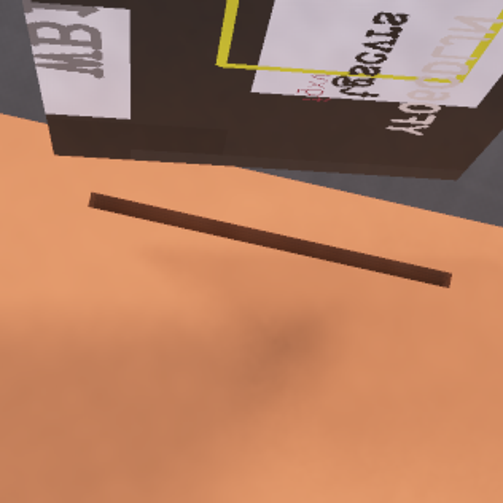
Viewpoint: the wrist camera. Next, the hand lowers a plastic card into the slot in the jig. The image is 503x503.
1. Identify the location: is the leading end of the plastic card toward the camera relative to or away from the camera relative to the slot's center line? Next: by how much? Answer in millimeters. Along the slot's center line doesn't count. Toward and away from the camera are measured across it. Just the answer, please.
Away, 4.4 mm

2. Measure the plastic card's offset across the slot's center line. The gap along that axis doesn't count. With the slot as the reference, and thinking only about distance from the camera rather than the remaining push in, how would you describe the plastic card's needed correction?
Closer to the camera

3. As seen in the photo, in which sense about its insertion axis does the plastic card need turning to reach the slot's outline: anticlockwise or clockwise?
clockwise

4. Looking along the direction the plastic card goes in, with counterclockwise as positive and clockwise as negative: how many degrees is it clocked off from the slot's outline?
11°

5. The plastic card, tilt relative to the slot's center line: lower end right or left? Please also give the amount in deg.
Left, 4 degrees

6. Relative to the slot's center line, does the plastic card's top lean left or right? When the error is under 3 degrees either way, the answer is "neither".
Right
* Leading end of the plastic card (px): [258, 165]
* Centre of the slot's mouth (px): [270, 240]
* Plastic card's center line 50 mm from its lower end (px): [313, 2]
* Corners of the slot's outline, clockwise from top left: [91, 191], [452, 273], [448, 288], [88, 206]
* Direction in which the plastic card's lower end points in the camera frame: [-0.10, 0.07, 0.99]
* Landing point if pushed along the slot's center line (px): [253, 208]
